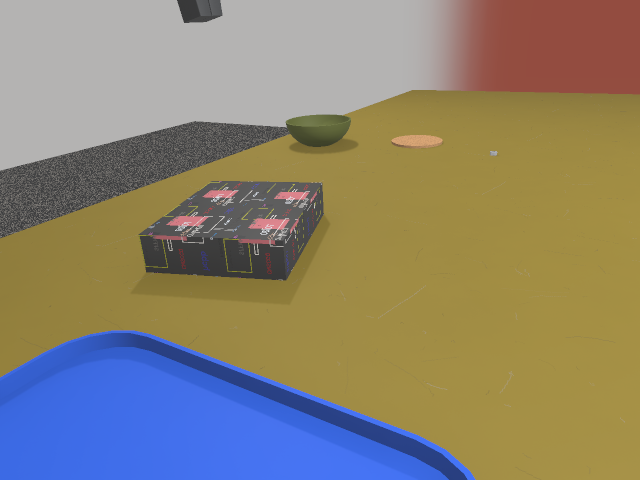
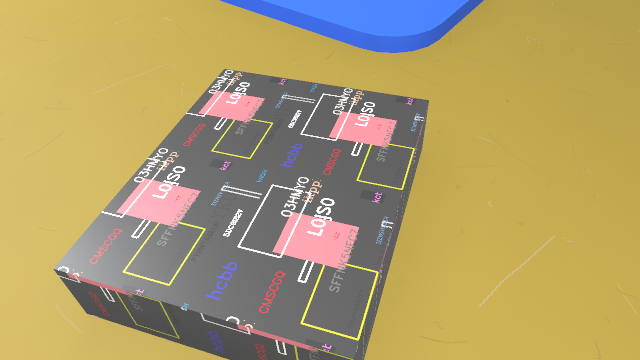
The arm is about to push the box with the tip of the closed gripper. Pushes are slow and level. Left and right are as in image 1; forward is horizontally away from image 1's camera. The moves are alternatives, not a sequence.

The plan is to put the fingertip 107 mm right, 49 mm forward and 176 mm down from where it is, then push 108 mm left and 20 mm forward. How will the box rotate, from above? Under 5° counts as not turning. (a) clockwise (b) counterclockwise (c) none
c

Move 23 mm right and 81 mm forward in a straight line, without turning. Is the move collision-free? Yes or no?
Yes

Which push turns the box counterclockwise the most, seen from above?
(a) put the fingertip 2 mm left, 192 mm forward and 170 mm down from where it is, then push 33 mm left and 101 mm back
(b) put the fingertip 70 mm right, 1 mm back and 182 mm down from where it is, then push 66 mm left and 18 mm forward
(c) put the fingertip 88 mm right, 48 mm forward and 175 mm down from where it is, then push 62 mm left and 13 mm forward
(a)

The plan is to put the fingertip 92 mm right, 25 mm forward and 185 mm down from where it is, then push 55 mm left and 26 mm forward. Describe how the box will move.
It slides along with almost no turn.

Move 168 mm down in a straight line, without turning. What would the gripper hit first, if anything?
The box

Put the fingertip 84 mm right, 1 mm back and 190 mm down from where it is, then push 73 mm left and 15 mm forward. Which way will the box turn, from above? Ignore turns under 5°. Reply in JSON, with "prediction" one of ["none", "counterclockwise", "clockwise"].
{"prediction": "clockwise"}

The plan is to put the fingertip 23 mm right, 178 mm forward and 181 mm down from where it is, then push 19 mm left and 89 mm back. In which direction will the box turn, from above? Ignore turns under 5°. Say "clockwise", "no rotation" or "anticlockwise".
no rotation

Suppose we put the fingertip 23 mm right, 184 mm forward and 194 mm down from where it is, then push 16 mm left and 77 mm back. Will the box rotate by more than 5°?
No.

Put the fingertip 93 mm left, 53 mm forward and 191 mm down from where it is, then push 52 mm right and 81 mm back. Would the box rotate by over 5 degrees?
Yes.

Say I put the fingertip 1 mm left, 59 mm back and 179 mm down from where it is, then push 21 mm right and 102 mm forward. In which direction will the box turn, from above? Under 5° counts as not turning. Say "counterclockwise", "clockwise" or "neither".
counterclockwise

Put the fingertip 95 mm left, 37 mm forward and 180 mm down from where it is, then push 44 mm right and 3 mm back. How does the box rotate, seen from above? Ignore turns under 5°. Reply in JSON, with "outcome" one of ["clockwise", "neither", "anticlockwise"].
{"outcome": "anticlockwise"}

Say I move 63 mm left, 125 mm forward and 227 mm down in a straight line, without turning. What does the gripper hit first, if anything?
The box
